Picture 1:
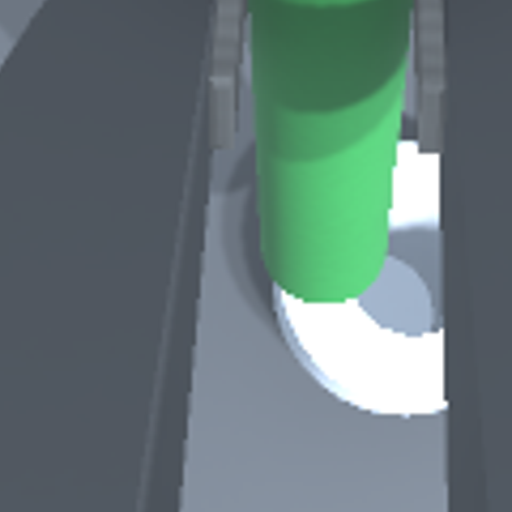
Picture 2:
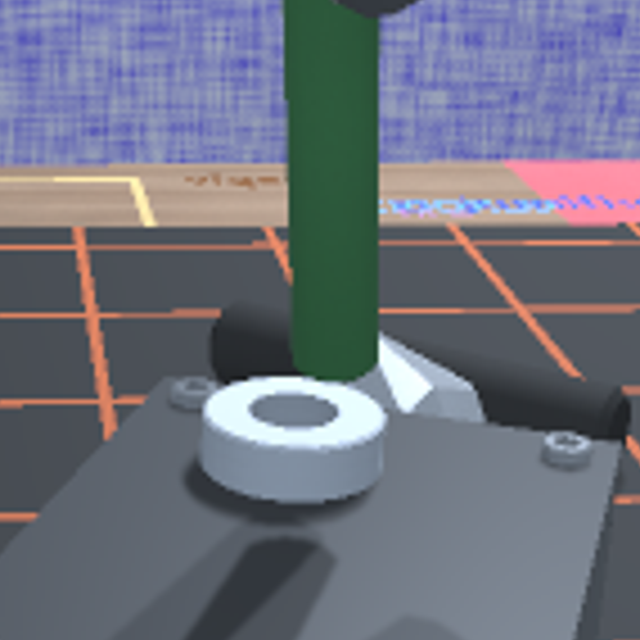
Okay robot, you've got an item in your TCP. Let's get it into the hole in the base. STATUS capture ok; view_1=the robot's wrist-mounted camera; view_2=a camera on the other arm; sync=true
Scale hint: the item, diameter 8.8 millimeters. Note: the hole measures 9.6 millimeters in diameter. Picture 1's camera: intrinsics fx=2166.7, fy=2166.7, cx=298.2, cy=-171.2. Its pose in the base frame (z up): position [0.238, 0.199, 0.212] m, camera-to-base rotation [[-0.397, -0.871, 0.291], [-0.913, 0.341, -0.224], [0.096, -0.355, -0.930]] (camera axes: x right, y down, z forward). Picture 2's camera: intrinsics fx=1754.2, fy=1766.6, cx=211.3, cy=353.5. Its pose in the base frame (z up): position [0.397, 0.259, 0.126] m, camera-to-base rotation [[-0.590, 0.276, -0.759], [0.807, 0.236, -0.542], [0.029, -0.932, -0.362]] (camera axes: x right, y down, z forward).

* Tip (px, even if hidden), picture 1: (323, 247)
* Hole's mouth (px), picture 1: (412, 269)
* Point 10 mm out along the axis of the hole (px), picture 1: (433, 245)
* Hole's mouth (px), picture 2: (293, 410)
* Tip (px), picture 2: (335, 365)
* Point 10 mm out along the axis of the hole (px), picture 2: (298, 321)
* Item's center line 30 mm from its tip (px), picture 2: (332, 84)
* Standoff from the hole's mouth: 8 mm
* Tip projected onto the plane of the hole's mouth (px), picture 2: (331, 435)
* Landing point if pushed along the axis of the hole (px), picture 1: (312, 266)

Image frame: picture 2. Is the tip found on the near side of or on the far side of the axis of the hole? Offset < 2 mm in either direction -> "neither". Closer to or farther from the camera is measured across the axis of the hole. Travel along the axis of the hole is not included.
Near side

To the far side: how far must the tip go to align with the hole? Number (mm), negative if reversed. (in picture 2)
6

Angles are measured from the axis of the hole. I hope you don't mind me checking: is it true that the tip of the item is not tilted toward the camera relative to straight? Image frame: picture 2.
Yes

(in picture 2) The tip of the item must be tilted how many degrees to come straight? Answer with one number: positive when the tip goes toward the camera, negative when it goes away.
+9°

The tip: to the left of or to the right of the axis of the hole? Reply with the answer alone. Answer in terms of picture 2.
Right

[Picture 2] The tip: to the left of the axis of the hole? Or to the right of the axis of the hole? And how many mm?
Right, 4 mm

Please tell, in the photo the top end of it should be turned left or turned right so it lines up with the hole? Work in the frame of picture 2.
right

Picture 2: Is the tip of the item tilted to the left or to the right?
The tip is tilted to the right.

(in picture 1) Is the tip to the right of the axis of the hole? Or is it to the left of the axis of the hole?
Left

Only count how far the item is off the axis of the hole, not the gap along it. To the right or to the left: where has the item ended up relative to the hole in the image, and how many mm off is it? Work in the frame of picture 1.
To the left, 7 mm
